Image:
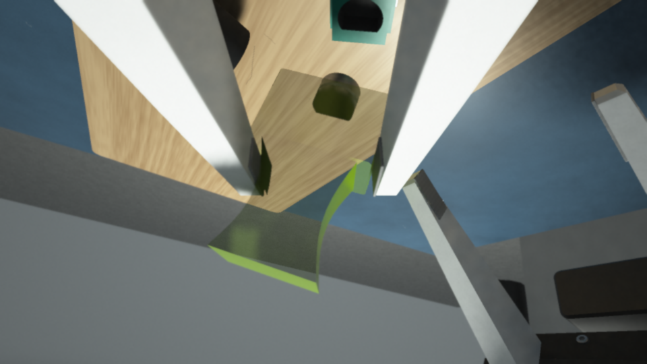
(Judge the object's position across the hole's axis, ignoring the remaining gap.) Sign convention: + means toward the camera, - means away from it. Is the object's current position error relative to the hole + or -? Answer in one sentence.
The error is -.

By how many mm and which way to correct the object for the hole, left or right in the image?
3 mm right

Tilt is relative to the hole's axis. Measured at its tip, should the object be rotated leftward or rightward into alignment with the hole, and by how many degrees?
Leftward, 10°
